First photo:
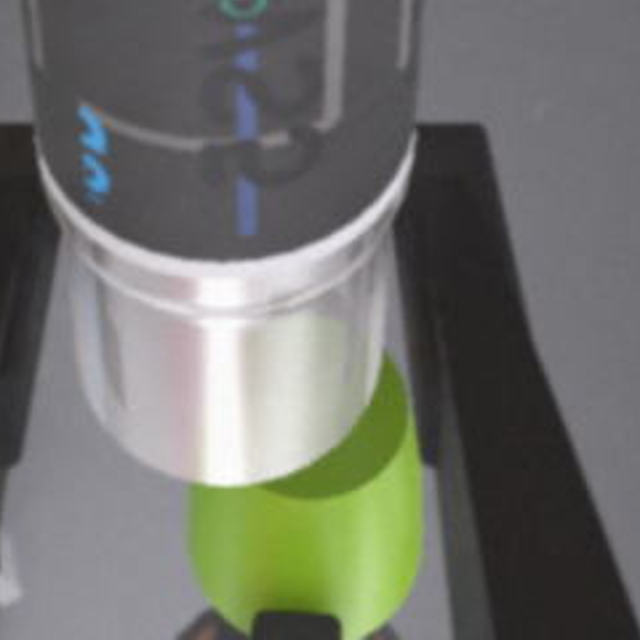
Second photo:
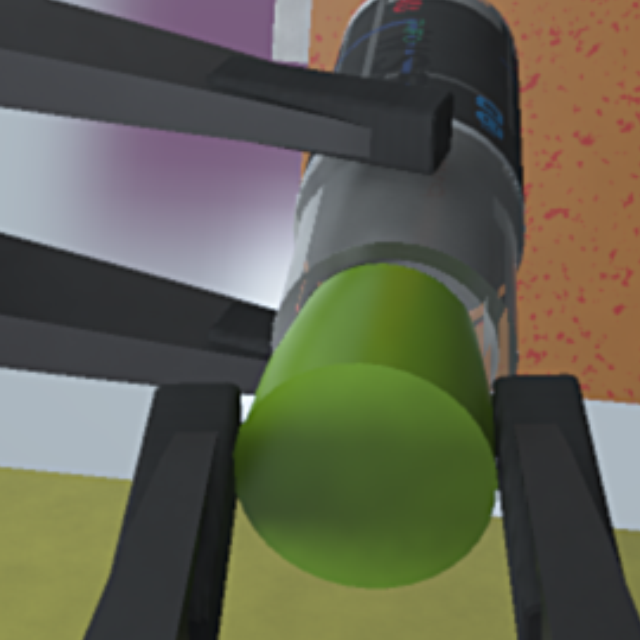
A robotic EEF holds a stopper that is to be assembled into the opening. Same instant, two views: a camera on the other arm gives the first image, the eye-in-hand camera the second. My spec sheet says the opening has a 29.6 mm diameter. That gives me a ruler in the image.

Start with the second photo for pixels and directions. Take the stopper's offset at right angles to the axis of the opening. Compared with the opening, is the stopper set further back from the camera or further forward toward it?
Further forward
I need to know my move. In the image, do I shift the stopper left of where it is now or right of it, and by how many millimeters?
Right of it, 1.2 mm
